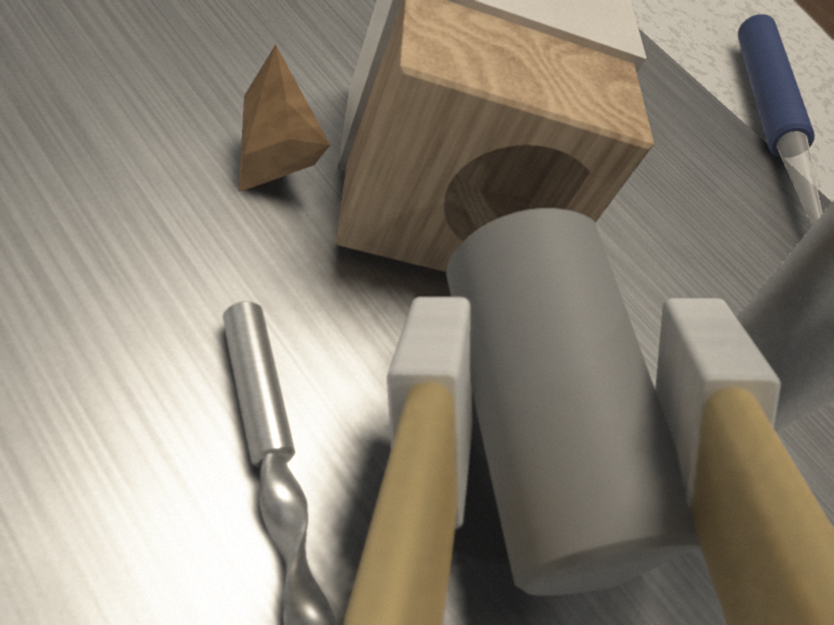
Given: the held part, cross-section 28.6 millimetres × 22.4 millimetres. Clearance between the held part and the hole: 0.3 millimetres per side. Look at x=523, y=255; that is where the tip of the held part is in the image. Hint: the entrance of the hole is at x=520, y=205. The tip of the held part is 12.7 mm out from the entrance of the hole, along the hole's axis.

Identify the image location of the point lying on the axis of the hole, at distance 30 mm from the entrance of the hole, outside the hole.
x=529, y=331
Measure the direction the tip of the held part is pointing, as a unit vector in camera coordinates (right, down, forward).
[-0.16, -0.85, 0.51]
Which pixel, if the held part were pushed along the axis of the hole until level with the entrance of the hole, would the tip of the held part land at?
x=519, y=206
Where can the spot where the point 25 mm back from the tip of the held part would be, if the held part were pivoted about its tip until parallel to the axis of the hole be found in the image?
x=531, y=370
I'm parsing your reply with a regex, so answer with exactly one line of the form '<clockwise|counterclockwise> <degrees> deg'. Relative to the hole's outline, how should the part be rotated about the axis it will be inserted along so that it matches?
clockwise 2 deg
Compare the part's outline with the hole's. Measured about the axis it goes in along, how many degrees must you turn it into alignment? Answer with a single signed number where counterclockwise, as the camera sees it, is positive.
-2 degrees
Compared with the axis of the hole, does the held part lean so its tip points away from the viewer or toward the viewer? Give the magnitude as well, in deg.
9 deg toward
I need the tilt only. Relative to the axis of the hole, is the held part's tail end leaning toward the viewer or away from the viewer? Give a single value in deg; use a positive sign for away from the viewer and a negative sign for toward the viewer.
9
